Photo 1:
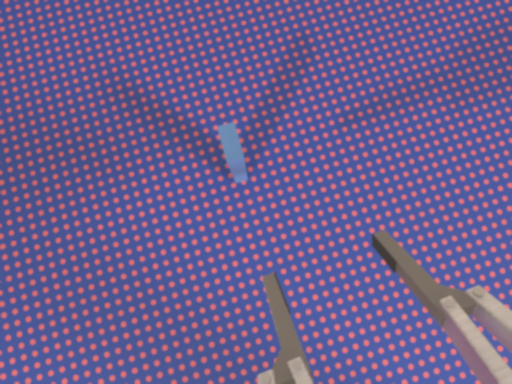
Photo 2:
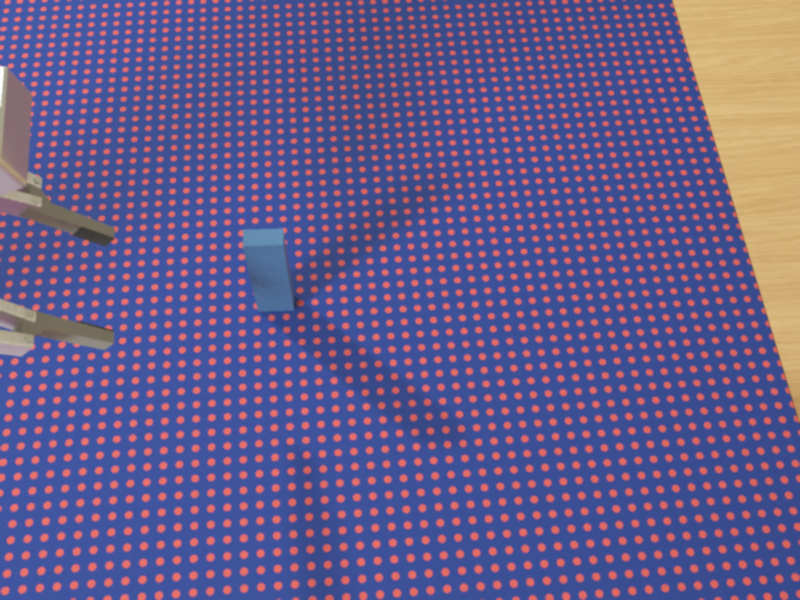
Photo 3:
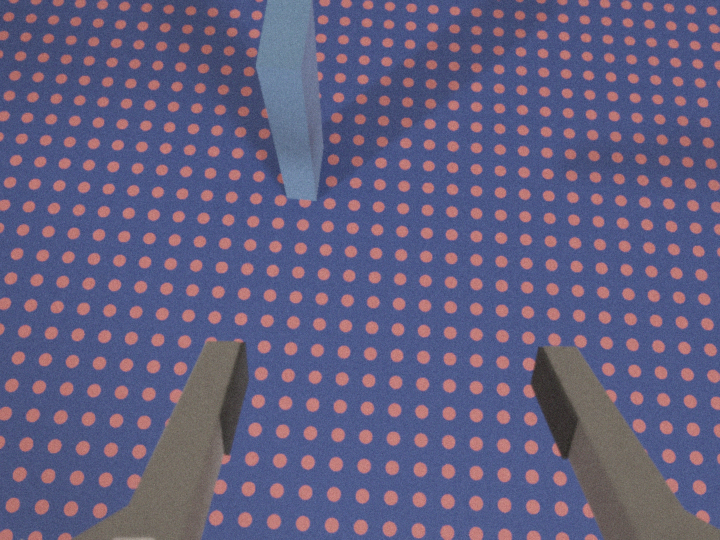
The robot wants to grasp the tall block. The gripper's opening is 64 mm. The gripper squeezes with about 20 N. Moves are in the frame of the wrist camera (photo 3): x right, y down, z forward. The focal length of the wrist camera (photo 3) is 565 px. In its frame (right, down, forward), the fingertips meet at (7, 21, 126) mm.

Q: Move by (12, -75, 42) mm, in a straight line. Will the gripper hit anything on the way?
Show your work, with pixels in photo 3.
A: Path of the gripper's tip: (391, 363) to (422, 89)
Height above the table: 96 mm to 78 mm
After 81 mm, a finger hits the tall block at (302, 82).
Answer: Yes.

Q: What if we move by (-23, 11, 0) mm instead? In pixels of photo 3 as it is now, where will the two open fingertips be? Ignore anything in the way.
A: (145, 411) and (432, 414)
